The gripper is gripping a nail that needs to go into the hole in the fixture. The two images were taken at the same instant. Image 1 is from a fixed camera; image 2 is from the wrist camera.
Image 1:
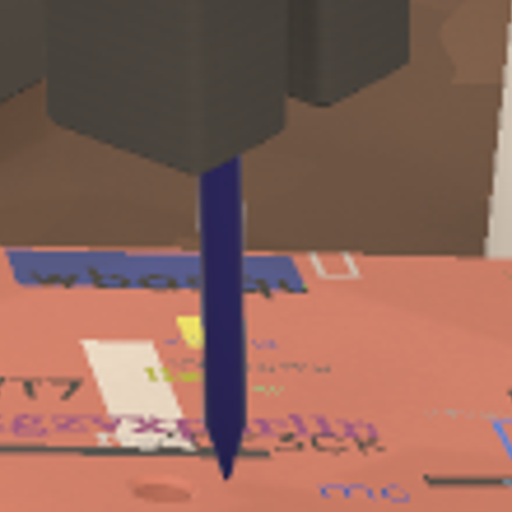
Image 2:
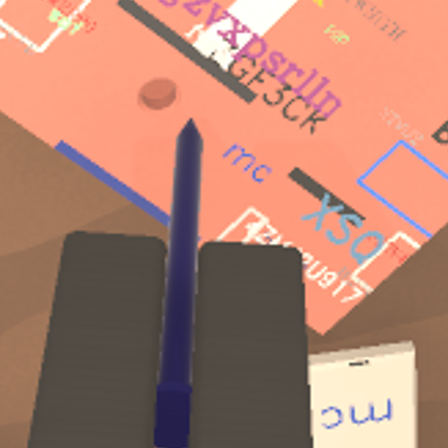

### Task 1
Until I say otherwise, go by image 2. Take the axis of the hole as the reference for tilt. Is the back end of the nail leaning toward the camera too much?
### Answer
Yes
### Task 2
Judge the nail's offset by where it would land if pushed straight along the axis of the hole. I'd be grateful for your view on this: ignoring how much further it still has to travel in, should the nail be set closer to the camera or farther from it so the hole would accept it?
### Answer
closer
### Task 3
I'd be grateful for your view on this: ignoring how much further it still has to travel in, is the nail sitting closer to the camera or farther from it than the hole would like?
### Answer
farther
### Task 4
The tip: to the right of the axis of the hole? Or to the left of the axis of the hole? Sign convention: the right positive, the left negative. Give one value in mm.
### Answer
2.8
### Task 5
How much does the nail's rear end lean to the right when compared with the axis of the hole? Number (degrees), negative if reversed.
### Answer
-9
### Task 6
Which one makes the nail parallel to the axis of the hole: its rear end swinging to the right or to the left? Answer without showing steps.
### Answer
Right
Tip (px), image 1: [226, 479]
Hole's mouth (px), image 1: [162, 488]
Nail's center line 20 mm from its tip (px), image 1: [221, 214]
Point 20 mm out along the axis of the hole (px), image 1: [187, 209]
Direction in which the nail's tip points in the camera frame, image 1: [0.03, 0.90, 0.44]
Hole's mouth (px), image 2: [159, 97]
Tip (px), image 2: [190, 119]
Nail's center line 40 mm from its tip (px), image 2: [175, 363]
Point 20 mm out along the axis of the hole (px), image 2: [182, 202]
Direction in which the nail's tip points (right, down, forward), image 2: [0.06, -0.42, 0.90]
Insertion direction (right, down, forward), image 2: [-0.10, -0.42, 0.90]
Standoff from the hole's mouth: 0.6 mm
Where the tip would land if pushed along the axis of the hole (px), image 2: [190, 116]
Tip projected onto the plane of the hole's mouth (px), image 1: [226, 487]
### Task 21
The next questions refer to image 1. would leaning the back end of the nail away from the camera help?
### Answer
yes
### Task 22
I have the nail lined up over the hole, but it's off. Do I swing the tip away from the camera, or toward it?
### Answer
Toward the camera.
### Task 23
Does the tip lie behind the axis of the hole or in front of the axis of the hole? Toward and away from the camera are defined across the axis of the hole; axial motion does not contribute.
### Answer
Behind
